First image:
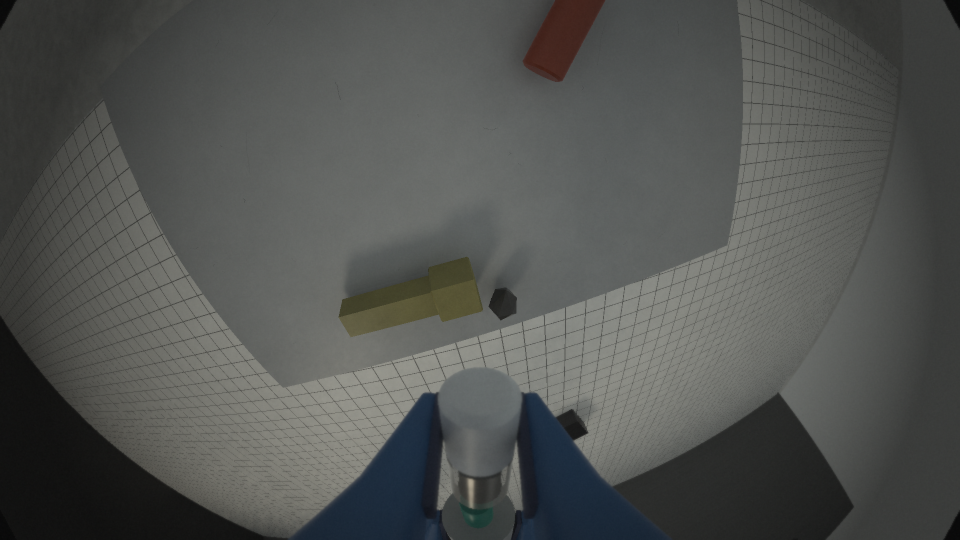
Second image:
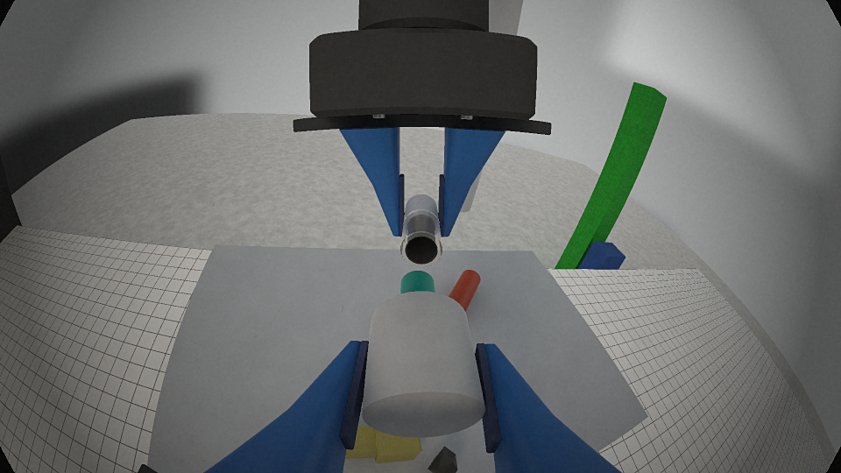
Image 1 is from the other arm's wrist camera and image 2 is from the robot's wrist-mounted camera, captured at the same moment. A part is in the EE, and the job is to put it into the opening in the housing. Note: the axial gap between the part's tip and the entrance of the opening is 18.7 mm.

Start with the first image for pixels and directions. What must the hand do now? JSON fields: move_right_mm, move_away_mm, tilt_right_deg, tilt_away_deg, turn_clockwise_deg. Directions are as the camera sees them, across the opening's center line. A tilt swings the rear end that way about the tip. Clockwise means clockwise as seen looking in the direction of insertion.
{"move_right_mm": 1.4, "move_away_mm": -2.3, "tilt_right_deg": -2, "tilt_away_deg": -4, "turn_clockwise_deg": 0}
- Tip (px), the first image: [475, 500]
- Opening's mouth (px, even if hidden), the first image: [480, 484]
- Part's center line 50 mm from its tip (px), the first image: [481, 530]
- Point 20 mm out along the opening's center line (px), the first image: [480, 507]
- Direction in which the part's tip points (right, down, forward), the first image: [-0.04, -0.85, -0.53]
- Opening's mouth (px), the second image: [421, 250]
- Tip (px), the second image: [417, 282]
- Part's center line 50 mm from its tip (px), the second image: [424, 417]
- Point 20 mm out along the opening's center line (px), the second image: [421, 279]
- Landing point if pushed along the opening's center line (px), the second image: [417, 255]
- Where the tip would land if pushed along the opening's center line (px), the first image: [475, 478]

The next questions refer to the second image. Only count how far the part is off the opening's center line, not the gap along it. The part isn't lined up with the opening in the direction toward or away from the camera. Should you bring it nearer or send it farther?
Nearer

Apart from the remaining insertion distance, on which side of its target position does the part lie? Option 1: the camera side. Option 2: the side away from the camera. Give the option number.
2

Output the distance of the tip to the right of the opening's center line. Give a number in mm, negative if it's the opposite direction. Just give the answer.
-1.5
